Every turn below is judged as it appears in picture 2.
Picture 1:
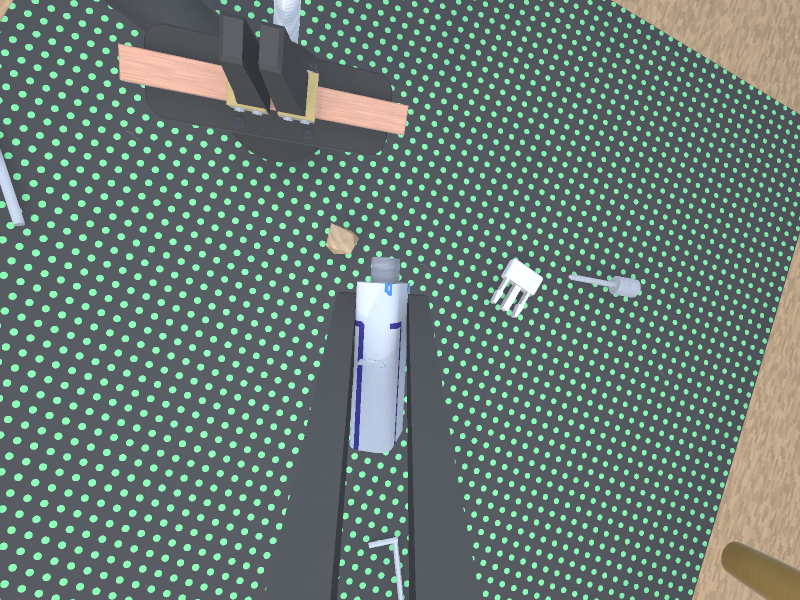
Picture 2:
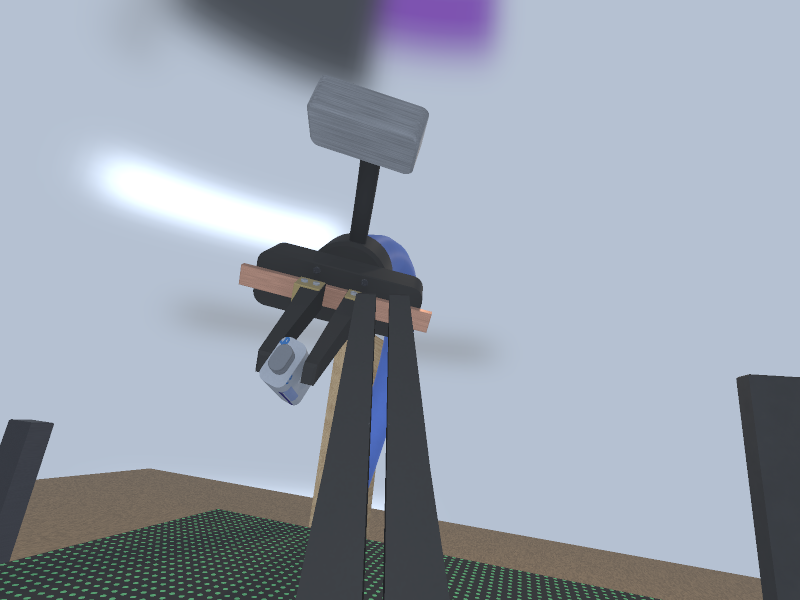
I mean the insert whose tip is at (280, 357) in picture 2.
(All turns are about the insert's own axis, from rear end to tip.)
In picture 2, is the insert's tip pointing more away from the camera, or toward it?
Toward
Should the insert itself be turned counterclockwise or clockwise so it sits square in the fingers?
Counterclockwise
